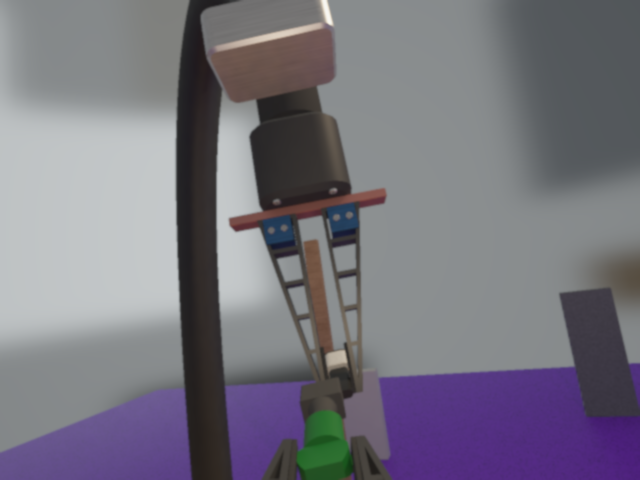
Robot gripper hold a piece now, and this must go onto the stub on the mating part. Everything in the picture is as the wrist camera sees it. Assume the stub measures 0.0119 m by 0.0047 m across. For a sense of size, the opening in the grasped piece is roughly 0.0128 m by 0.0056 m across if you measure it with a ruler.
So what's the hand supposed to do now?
Shift the piece 10 mm right and 3 mm farther from the camera. Then slide it straight on.
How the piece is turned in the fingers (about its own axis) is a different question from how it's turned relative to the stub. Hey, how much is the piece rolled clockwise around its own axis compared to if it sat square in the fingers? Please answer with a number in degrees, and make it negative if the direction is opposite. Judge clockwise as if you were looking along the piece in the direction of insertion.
-11
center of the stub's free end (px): x=342, y=395
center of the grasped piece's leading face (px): x=322, y=392
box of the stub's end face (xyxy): [331, 389, 353, 401]
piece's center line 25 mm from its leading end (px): x=323, y=416
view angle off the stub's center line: 24°
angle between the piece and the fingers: 0°
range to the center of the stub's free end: 22.2 cm
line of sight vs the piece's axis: 23°
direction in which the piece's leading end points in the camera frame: [-0.01, -0.02, 1.00]
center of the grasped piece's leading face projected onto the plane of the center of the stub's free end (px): x=322, y=391
